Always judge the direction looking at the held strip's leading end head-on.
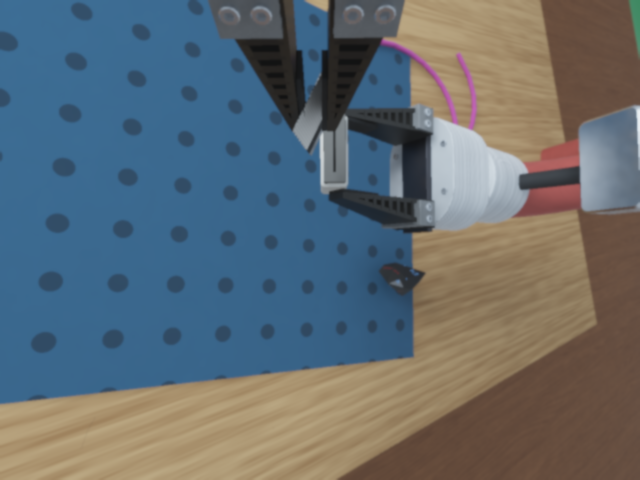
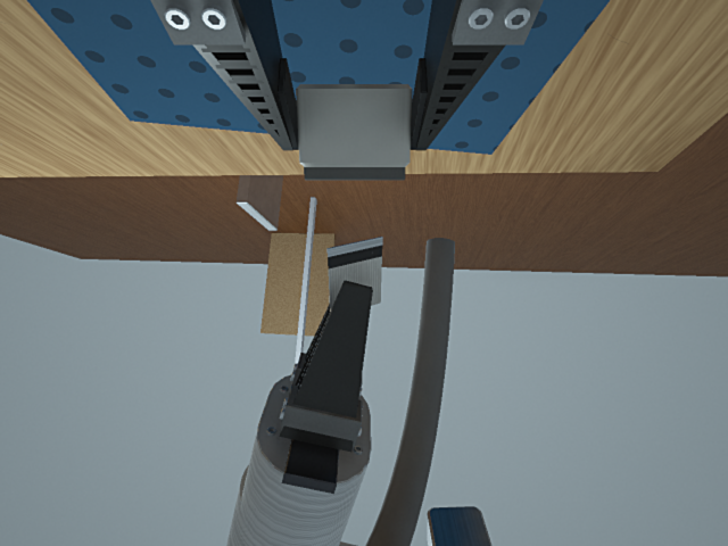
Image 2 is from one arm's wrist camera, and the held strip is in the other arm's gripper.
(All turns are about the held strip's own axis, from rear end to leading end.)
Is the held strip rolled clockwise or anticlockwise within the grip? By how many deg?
27.0° anticlockwise
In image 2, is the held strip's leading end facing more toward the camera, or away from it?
toward
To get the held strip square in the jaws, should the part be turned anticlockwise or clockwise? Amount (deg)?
27.0° clockwise
